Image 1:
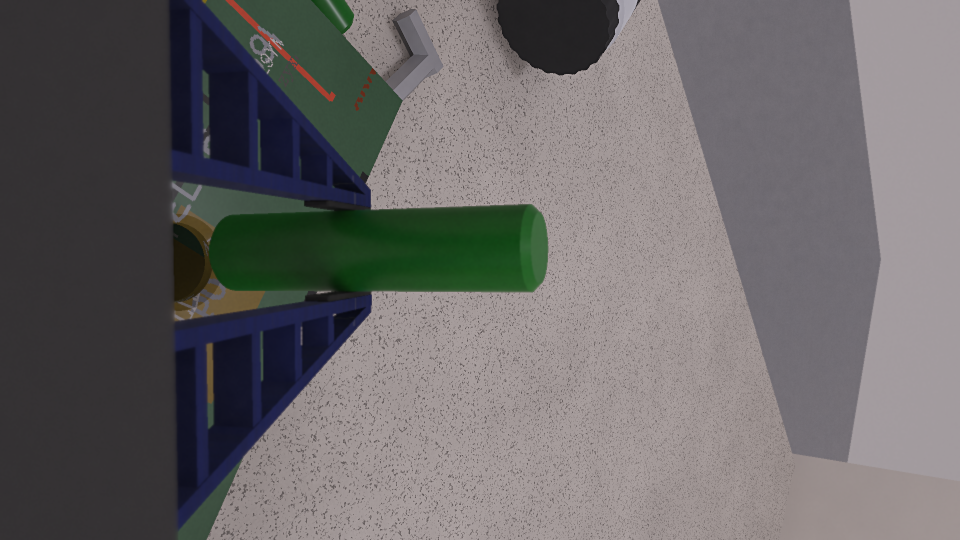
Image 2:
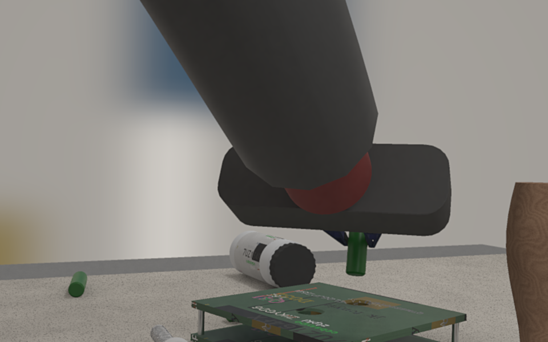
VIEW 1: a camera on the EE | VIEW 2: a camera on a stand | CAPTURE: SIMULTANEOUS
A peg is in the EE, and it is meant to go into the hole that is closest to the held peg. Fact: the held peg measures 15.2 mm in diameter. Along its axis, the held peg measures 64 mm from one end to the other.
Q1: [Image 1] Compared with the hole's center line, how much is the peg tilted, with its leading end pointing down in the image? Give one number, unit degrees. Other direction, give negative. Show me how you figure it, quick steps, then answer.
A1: Leading end at (230, 252)
50 mm back along its center line: (463, 249)
If it were straight, that would be at (413, 253)
The difference has a component of 5.4 px up in the image
At about 5.97 px/mm, that's 5.4 / 5.97 = 0.9 mm
Its back end leans asin(0.9 / 50) = 1° that way, so its leading end points down in the image
=> +1
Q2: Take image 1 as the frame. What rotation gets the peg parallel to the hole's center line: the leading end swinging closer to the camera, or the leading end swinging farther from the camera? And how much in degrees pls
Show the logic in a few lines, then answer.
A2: If it were straight, the peg would be seen about 33° from end-on
It's seen about 51° from end-on
Its back end leans 51 - 33 = 18° farther from the camera, so its leading end points closer to the camera
=> Farther, 18 deg
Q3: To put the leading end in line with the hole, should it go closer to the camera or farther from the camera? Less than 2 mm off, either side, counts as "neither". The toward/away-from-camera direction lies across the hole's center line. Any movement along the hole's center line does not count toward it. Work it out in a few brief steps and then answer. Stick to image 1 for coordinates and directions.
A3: Image 1: leading end at (230, 252), hole at (180, 262)
Image 2: leading end at (355, 275), hole at (357, 302)
Let g be the gap along the axis, d the offset away from image 1's camera, and s the offset downward in image 1
s ≈ -2.2 mm
In image 1 it looks 9.1 mm out along the axis: 0.49 g + 0.87 d + 0.01 s = 9.1
In image 2 it looks 20.6 mm out along the axis: 0.98 g + 0.2 d - 0.04 s = 20.6
Solving: g = 21.2 mm, d = -1.5 mm
=> neither
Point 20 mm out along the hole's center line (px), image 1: (232, 263)
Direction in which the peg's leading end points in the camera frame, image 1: [-0.95, 0.00, 0.32]
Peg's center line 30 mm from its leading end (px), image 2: (358, 236)
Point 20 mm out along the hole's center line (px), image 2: (358, 276)
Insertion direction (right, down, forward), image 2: [-0.03, 1.00, 0.02]
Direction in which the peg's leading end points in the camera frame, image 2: [-0.11, 0.95, -0.29]
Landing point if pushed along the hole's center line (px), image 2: (354, 302)
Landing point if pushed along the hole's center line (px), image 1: (174, 252)
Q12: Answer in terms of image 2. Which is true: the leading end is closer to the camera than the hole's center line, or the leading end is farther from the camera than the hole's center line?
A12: Closer
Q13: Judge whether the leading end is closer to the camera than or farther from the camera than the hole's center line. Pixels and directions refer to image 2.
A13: Closer
